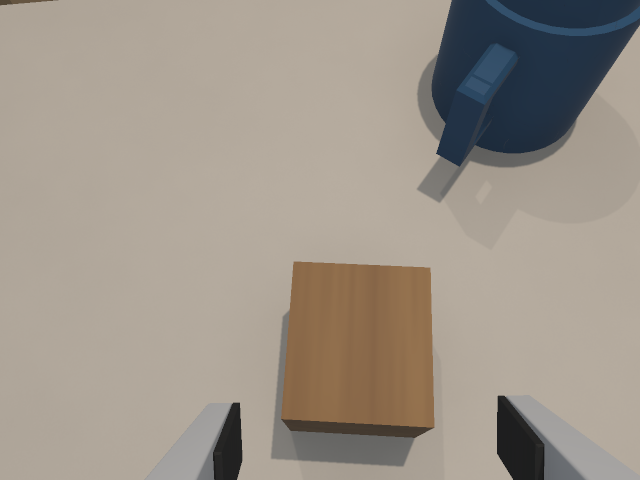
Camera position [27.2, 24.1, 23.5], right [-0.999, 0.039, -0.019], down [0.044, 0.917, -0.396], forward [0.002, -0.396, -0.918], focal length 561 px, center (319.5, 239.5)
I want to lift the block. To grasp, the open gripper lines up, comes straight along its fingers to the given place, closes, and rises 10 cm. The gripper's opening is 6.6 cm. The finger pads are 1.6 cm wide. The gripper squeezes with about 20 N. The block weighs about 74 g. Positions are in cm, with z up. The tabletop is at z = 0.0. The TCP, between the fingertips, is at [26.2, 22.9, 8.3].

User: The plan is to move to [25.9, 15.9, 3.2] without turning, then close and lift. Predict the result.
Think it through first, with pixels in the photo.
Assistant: Open fingertips: [271, 254] and [439, 250]
Their height above the table: 3.2 cm
Way in: clear.
The fingers overlap it by 2.1 cm from their tips.
Width at the pads: 4.9 cm
Once gripped, the pads press on it head-on.
Weight: about 74 g
Center of mass: [356, 353]
The pads can hold that.
Answer: It's held firmly, and lifts cleanly.

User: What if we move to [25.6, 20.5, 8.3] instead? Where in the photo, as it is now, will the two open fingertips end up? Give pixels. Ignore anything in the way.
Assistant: [263, 341] and [503, 335]
